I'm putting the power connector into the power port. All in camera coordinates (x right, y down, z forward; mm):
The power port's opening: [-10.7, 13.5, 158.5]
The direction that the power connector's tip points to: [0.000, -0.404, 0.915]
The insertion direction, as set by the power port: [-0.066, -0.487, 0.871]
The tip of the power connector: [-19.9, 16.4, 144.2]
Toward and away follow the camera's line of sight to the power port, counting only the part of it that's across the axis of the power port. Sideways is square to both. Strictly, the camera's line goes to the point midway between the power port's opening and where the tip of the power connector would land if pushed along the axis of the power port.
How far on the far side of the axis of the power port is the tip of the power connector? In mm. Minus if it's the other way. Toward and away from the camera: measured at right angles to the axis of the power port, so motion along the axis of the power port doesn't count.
-4
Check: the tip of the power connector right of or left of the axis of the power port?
Left
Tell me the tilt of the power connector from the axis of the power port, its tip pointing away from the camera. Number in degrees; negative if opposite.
5
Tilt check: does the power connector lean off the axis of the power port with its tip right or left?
Right
